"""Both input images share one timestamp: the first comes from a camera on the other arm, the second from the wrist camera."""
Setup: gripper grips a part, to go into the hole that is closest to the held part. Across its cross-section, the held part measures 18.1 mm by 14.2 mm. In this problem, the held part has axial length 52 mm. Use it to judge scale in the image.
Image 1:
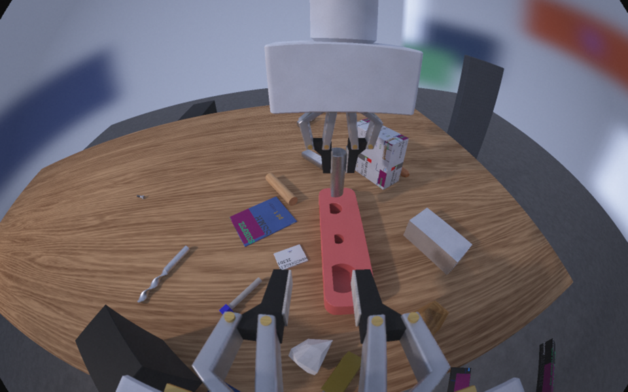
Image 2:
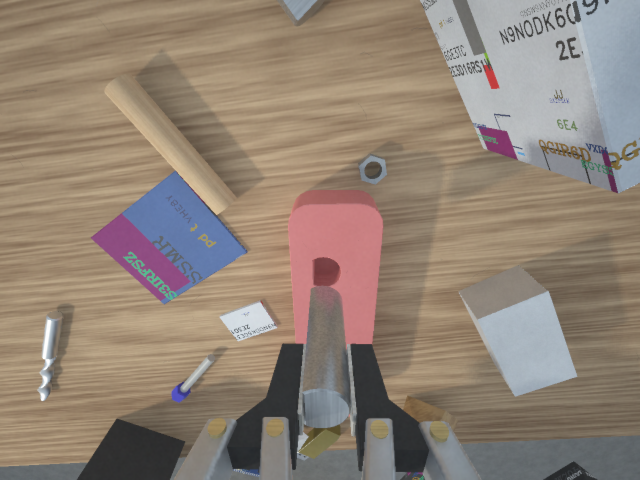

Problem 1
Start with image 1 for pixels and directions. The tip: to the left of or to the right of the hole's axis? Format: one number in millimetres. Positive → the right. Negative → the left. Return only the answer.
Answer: -0.2
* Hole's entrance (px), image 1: [334, 208]
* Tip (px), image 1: [335, 192]
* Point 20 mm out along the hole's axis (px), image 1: [335, 195]
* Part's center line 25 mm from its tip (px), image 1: [336, 174]
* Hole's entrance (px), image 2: [323, 272]
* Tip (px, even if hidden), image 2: [322, 301]
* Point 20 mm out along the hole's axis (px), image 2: [323, 295]
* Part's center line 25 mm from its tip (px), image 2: [321, 342]
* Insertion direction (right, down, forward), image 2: [0.02, -0.46, 0.89]
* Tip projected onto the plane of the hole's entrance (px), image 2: [323, 272]
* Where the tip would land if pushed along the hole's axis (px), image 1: [334, 208]
